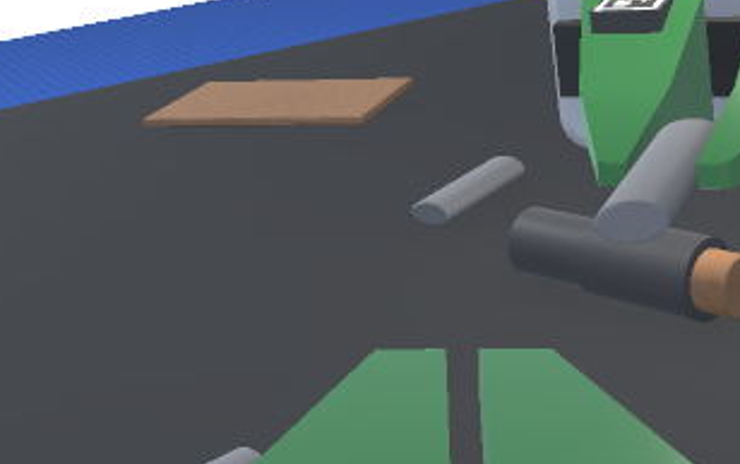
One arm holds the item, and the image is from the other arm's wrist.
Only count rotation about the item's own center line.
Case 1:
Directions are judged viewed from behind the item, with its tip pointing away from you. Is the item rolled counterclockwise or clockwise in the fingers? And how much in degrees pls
clockwise, 8.6°
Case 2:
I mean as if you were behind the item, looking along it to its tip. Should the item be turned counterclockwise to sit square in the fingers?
yes
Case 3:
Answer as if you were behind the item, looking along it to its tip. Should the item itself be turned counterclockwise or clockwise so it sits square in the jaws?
counterclockwise
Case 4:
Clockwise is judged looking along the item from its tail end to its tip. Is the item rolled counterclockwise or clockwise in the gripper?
clockwise
